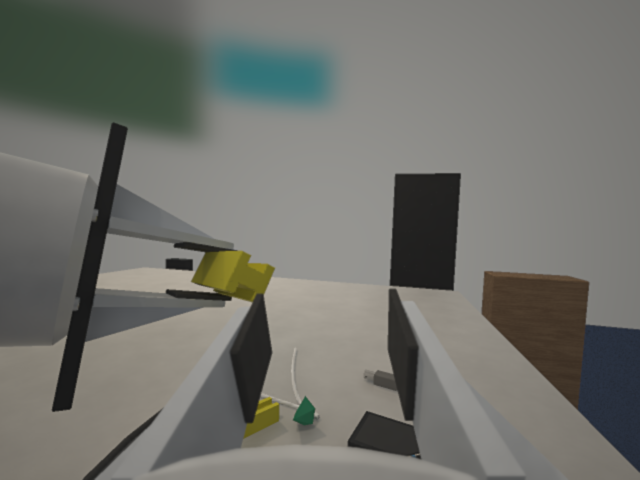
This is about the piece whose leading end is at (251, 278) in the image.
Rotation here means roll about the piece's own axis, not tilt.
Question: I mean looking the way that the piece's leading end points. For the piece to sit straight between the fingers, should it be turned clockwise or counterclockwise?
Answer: Clockwise

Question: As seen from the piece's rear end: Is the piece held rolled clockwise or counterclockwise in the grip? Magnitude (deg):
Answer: 17 degrees counterclockwise

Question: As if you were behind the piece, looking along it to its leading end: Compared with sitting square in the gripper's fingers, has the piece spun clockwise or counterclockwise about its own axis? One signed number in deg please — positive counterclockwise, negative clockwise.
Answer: 17
